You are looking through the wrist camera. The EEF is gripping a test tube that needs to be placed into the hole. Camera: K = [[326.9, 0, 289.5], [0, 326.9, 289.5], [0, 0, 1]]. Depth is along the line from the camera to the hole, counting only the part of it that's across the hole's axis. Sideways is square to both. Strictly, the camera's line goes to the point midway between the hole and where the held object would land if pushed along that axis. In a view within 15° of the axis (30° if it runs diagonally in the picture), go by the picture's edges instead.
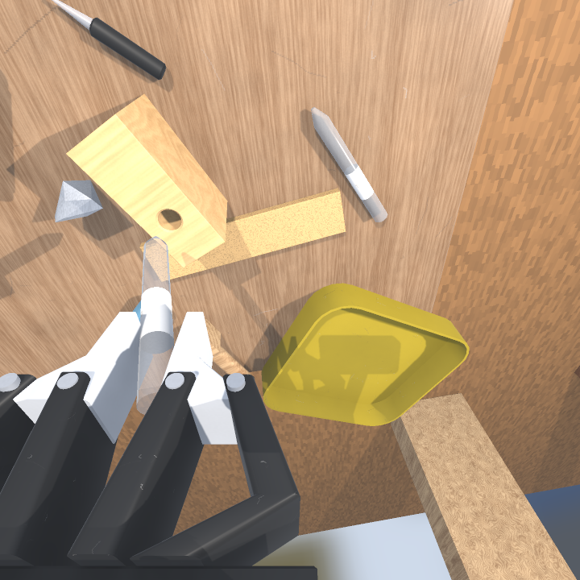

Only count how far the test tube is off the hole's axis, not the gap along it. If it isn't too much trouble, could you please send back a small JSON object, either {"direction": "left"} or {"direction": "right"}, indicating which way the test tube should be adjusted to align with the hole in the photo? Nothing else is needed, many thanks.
{"direction": "right"}
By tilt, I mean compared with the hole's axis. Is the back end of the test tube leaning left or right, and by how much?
Right, 9°
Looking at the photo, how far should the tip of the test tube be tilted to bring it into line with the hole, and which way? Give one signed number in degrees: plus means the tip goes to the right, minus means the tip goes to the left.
9°
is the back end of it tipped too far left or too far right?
right
